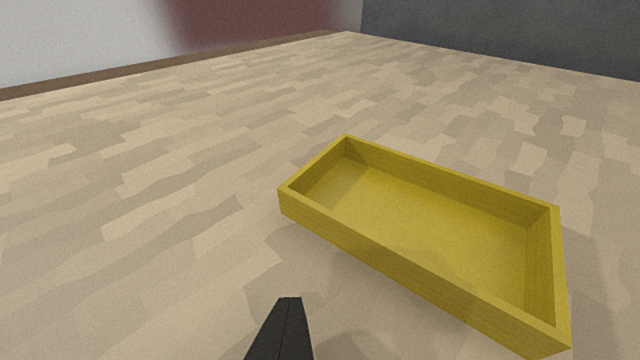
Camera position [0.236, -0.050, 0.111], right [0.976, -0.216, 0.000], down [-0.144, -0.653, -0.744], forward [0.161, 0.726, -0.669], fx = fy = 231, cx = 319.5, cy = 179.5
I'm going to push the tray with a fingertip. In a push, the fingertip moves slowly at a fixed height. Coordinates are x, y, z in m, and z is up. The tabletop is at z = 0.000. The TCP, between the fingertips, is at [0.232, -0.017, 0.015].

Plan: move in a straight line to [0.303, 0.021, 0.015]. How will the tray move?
It slides along with almost no turn.

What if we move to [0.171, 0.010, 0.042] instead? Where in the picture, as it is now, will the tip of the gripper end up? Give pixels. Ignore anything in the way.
[97, 240]

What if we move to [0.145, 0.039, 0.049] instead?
[45, 182]
